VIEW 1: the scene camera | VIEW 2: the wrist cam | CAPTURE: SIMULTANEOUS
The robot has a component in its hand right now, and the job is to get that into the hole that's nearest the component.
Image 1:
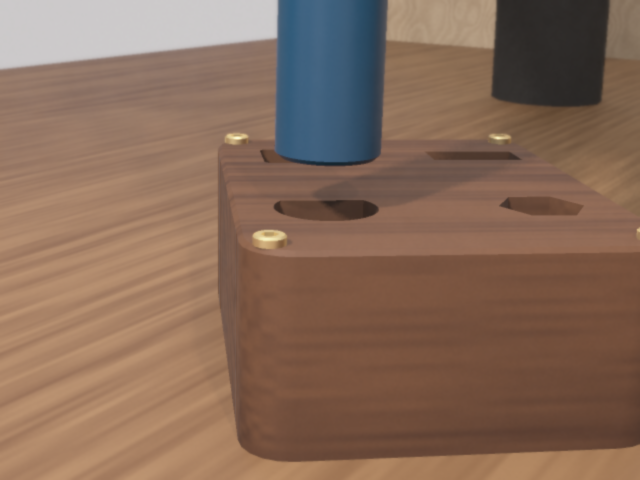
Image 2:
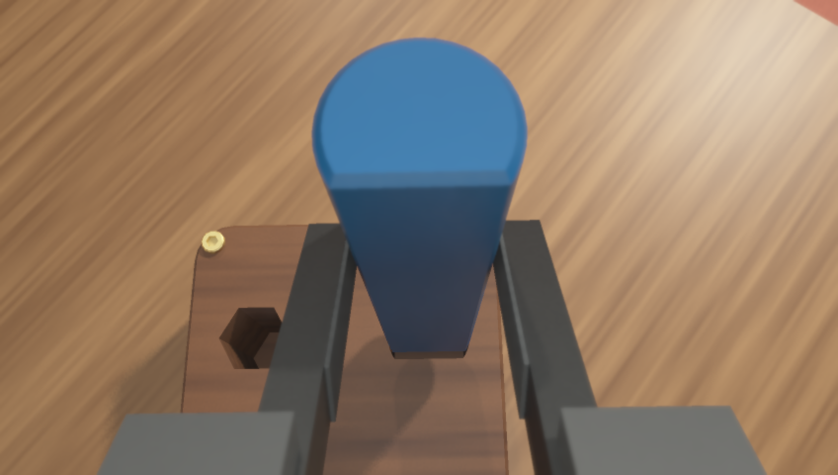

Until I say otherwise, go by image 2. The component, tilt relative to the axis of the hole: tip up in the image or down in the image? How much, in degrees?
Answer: 0.0°
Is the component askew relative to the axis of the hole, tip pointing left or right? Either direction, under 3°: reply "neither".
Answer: neither
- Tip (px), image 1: (327, 156)
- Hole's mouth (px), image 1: (326, 207)
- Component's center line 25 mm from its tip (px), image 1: (331, 36)
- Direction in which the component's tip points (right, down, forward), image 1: [-0.03, 0.96, 0.27]
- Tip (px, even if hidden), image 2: (428, 327)
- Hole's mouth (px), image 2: (428, 335)
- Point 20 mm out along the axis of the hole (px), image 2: (428, 320)
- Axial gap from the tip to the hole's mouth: 1.1 cm
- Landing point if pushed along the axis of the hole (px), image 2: (428, 335)
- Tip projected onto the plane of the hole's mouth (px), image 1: (326, 207)
